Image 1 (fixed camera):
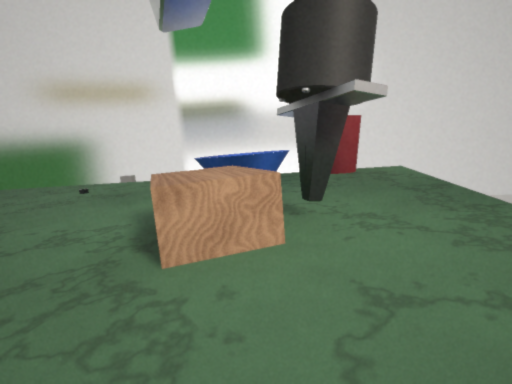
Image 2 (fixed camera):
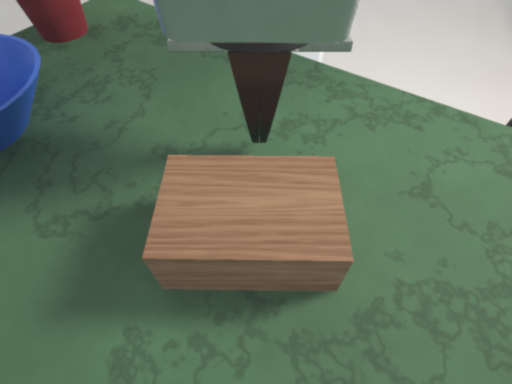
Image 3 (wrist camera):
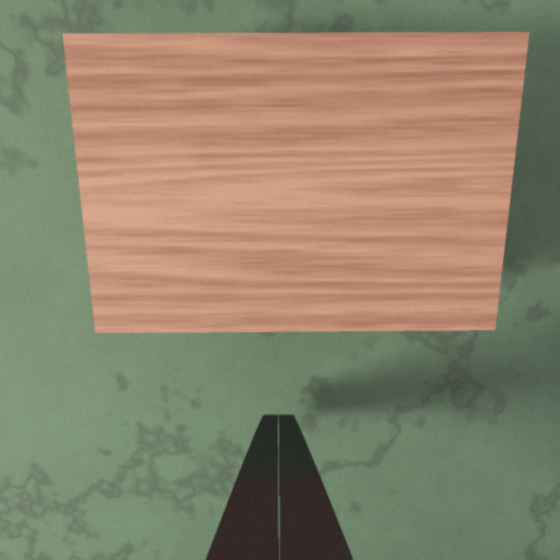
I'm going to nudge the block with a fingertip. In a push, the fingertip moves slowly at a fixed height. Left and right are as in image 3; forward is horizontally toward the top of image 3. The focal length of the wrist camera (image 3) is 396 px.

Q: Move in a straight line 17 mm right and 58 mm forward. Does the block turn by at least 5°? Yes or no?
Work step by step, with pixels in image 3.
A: The push goes from (278, 425) to (337, 245).
In image 3, it goes mostly up.
The center of mass is at (292, 193).
The push's line passes right of the center of mass.
Pushing up, right of the center of mass, turns it counterclockwise.
Answer: Yes

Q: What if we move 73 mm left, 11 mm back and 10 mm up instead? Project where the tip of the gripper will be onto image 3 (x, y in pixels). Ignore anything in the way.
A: (32, 479)

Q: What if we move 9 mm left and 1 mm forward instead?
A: (248, 423)

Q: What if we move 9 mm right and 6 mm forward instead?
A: (306, 408)

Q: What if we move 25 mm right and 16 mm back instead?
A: (356, 469)
